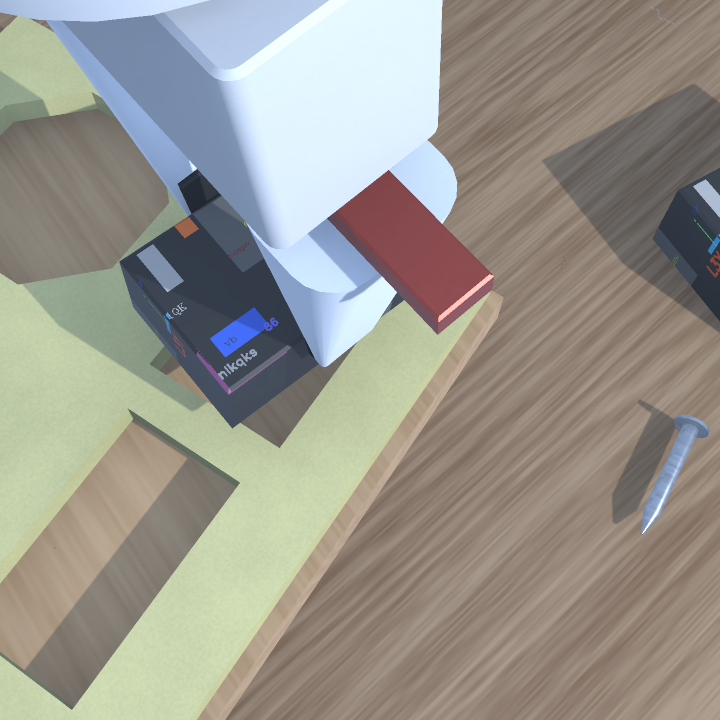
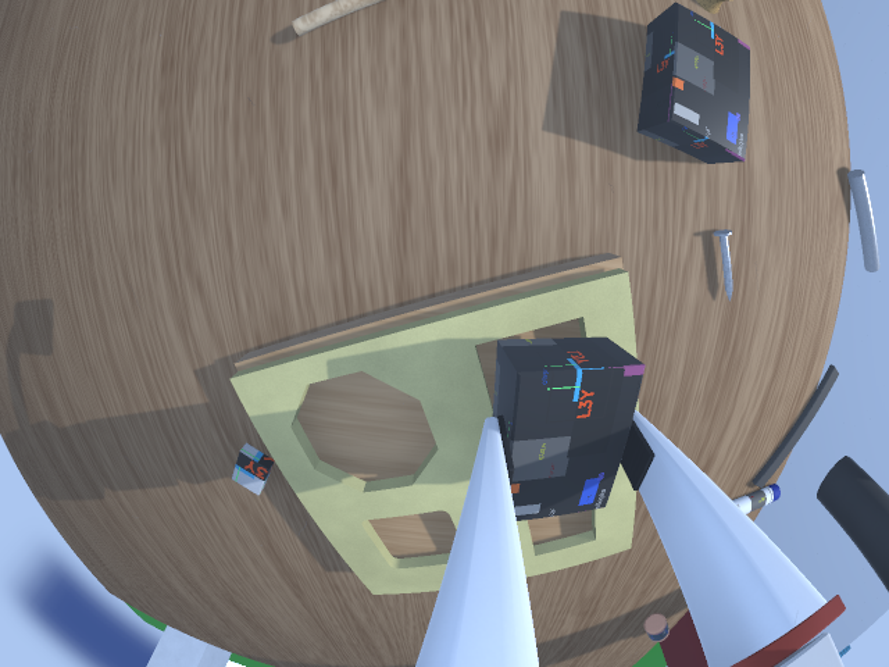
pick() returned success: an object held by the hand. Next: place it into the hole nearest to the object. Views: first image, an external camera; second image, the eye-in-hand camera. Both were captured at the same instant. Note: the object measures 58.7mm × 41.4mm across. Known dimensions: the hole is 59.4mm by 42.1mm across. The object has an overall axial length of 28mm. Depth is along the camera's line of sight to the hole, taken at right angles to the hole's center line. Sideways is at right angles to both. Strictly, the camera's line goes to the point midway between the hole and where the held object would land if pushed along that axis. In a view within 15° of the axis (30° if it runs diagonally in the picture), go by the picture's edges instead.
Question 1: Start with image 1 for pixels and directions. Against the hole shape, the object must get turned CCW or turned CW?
CCW

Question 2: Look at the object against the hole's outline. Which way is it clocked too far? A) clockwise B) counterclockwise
A

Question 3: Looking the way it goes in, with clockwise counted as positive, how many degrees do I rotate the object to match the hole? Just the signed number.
-16

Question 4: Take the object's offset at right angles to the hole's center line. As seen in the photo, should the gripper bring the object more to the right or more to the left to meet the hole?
It should bring it more to the right.

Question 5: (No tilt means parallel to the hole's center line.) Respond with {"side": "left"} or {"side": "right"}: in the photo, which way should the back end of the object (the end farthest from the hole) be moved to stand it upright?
{"side": "left"}

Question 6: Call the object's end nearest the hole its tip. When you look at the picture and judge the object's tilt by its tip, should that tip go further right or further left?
The tip should go further right.

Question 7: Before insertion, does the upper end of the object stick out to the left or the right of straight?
right

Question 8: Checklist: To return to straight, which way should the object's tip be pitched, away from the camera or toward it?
The tip should be pitched 4° toward the camera.

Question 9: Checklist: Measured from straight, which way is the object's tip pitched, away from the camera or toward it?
The tip is pitched 4° away from the camera.

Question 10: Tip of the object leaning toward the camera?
No

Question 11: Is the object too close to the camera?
No.

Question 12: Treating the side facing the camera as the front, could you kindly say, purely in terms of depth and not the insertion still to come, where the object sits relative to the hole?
Behind it
